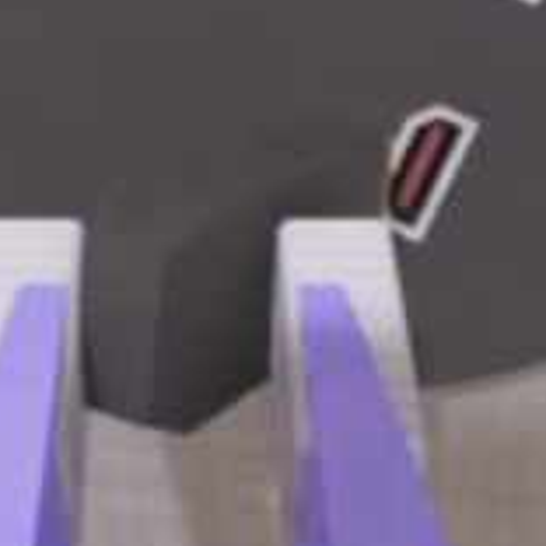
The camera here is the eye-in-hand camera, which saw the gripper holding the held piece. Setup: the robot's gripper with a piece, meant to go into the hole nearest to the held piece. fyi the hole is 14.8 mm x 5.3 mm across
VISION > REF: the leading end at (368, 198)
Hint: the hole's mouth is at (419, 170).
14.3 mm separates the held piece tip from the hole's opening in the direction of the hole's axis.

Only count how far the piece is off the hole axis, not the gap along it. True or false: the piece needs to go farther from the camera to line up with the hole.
True
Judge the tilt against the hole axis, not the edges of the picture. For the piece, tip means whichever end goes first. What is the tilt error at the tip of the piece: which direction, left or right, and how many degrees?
Right, 17°
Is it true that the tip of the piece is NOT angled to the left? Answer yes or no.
yes
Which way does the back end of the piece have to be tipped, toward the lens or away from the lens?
Away from the lens
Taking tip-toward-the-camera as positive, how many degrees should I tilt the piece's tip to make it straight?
9 degrees
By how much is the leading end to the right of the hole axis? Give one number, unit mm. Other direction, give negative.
-5
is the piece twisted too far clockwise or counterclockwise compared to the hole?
counterclockwise
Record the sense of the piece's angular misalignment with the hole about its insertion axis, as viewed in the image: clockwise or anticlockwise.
anticlockwise
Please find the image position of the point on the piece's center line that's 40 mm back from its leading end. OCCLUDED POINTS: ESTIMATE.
(179, 295)
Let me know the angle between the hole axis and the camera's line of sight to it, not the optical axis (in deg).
26°
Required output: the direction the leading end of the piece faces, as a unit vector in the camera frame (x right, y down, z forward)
[0.50, -0.26, 0.82]
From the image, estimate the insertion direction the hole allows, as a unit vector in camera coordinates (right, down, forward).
[0.26, -0.50, 0.83]
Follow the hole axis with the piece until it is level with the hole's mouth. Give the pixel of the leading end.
(386, 144)
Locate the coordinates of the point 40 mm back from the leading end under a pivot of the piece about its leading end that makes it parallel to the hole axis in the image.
(295, 411)
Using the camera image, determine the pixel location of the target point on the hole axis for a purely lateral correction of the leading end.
(404, 226)
